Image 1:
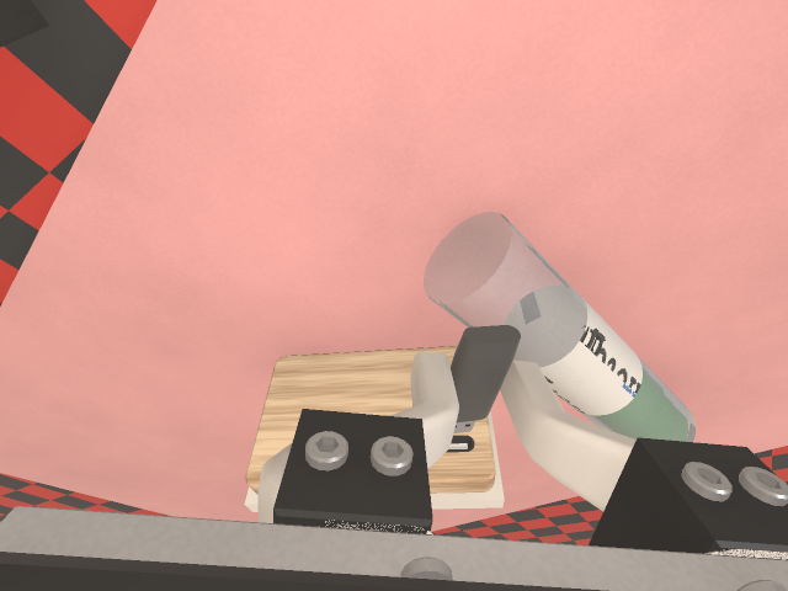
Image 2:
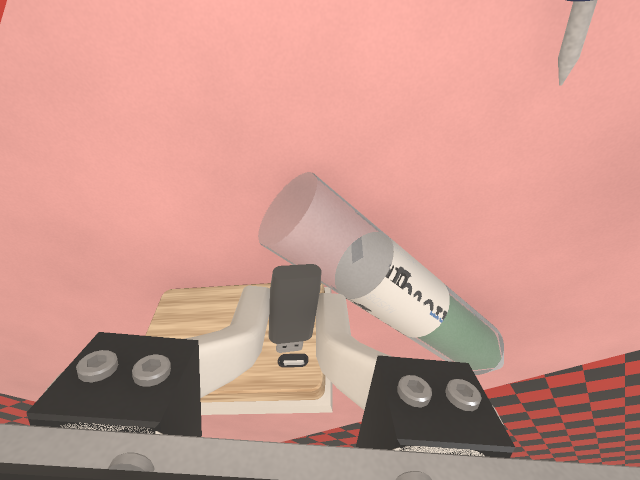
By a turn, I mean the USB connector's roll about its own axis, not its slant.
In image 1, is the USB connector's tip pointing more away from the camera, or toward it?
Away
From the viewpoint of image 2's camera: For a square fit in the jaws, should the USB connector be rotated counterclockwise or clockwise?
Clockwise
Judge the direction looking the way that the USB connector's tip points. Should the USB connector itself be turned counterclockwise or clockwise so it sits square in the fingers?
Clockwise
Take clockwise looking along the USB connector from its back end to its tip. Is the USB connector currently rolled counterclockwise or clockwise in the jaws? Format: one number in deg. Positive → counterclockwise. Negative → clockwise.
13
